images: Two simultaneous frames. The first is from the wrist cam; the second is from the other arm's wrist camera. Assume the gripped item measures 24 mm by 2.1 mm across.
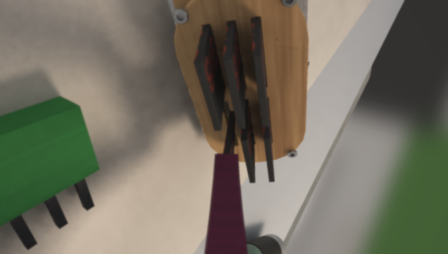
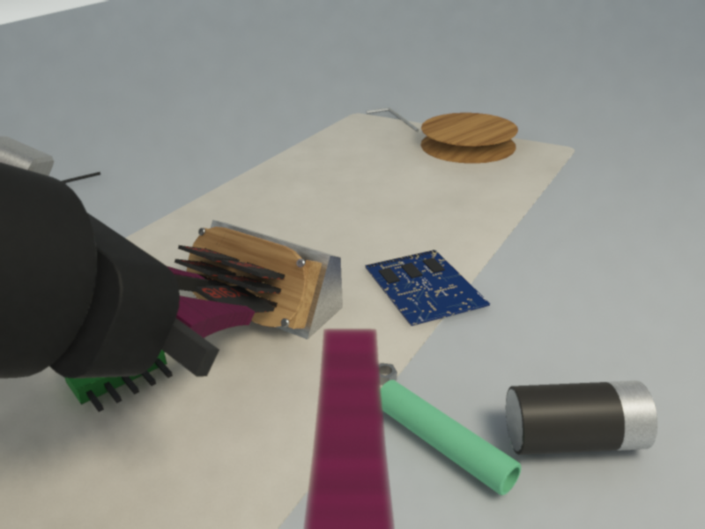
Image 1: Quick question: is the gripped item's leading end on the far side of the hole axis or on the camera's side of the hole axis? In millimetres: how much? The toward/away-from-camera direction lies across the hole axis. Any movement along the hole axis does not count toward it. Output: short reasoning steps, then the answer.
Image 1: leading end at (232, 132), hole at (230, 125)
Image 2: leading end at (256, 298), hole at (257, 298)
Let g be the gap along the axis, d the offset away from image 1's camera, and s the offset to the right in image 1
s ≈ 0.8 mm
In image 1 it looks 2.8 mm out along the axis: 0.71 g + 0.7 d = 2.8
In image 2 it looks 0.3 mm out along the axis: 0.6 g - 0.72 d - 0.36 s = 0.3
Solving: g = 2.6 mm, d = 1.4 mm
Final answer: far side, 1.4 mm
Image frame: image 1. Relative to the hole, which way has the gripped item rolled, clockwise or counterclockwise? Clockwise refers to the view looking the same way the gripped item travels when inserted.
clockwise
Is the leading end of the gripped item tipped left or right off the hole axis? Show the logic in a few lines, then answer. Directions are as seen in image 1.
Leading end at (232, 132)
10 mm back along its center line: (229, 153)
If it were straight, that would be at (231, 152)
The difference has a component of 1.7 px left
At about 2.74 px/mm, that's 1.7 / 2.74 = 0.6 mm
Its rear end leans asin(0.6 / 10) = 3° that way, so its leading end points right
Final answer: right
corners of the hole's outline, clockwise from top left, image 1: (221, 102), (228, 101), (238, 145), (232, 145)
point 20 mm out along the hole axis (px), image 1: (227, 167)
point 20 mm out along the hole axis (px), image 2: (231, 297)
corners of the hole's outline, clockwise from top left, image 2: (239, 289), (277, 303), (276, 308), (238, 294)
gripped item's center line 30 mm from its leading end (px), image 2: (215, 300)
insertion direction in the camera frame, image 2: [0.47, 0.07, 0.88]
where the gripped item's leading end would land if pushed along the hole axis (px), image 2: (259, 298)
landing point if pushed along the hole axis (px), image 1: (232, 128)
